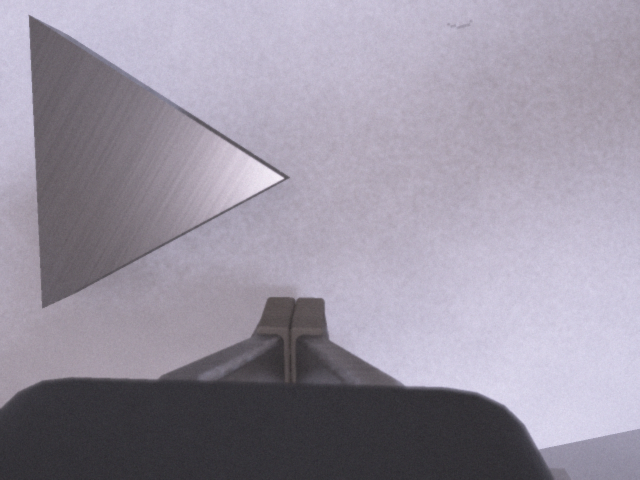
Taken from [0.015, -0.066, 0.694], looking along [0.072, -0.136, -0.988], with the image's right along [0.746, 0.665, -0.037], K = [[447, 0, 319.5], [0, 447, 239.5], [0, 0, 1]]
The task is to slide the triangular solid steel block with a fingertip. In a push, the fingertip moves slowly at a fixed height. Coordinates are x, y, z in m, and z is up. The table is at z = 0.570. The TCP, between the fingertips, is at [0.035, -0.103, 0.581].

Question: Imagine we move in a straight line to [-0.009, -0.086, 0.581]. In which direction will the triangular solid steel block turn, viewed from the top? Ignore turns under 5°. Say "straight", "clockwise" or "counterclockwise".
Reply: counterclockwise
